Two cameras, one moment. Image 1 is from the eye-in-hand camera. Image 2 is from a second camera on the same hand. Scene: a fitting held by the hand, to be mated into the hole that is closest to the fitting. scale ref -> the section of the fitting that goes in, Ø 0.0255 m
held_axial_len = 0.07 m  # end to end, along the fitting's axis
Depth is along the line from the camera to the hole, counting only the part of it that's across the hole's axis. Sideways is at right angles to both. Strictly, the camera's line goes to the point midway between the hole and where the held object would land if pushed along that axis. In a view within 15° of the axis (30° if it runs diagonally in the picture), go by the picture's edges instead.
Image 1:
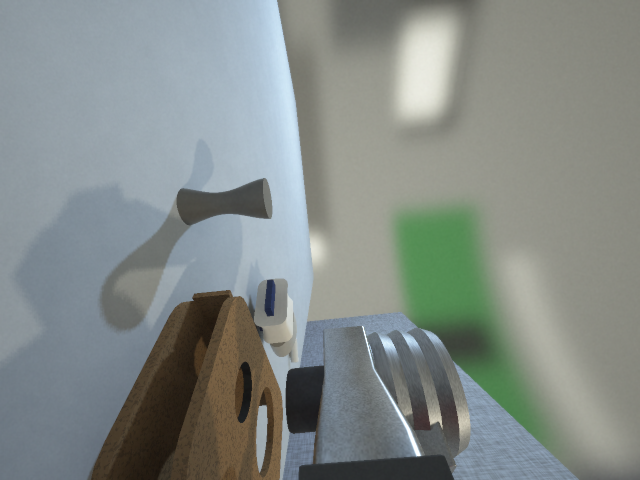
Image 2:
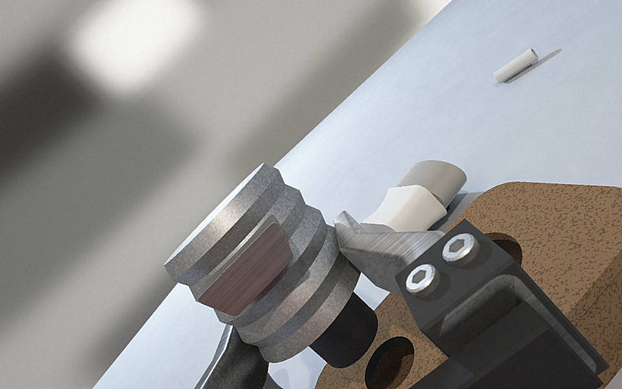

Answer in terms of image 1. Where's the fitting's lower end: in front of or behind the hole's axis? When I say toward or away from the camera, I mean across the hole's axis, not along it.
In front

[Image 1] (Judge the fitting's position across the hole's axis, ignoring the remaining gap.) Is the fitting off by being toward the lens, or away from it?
Toward the lens, 3.7 mm.

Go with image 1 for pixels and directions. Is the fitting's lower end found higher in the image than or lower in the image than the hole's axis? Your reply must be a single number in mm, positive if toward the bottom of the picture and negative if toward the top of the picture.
5.5

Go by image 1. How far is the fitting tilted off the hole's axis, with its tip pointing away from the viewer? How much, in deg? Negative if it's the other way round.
0

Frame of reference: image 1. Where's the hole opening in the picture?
(244, 390)

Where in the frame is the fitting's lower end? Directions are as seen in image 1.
(290, 399)

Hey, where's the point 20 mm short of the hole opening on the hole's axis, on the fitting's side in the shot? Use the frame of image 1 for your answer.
(284, 386)

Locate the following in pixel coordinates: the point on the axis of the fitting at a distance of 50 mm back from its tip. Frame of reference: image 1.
(397, 388)

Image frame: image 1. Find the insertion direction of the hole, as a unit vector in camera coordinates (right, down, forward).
[-0.99, 0.10, 0.00]

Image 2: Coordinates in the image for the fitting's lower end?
(353, 338)

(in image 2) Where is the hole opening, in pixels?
(388, 364)

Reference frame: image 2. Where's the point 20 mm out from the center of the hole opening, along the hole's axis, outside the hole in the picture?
(355, 333)

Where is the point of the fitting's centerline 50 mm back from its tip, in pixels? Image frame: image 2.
(257, 250)

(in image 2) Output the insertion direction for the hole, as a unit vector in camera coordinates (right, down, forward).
[0.70, 0.69, 0.18]

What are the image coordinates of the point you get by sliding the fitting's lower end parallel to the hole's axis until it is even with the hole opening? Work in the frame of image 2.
(393, 375)

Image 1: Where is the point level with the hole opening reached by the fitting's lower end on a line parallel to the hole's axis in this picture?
(240, 404)
